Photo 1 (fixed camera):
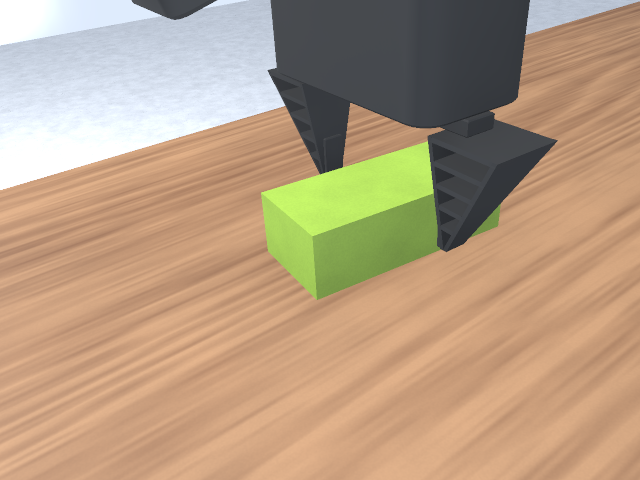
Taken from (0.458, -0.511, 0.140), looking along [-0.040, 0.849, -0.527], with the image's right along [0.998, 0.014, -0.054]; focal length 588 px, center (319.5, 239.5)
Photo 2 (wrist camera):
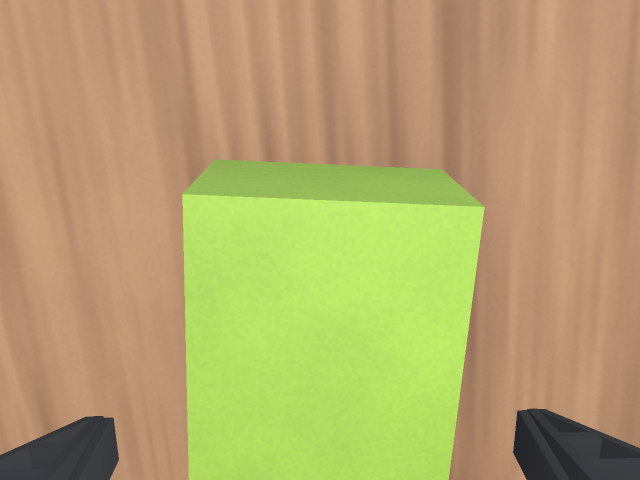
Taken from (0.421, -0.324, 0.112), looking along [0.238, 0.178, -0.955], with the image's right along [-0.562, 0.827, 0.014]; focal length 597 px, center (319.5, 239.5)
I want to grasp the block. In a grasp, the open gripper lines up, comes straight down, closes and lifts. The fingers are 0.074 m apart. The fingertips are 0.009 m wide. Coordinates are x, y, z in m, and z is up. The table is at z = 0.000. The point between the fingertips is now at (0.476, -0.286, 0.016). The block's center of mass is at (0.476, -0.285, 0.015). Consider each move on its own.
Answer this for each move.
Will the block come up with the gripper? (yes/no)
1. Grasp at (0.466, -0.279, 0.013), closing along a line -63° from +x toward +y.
yes
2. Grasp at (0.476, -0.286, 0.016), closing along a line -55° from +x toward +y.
yes
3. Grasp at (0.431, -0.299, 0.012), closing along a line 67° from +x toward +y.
no
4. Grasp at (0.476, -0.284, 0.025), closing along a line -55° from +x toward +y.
yes
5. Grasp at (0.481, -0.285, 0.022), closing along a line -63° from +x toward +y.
yes
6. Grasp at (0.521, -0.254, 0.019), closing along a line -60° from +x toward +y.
no
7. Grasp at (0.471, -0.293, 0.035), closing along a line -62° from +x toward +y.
no
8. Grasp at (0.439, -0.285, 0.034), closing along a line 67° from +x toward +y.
no
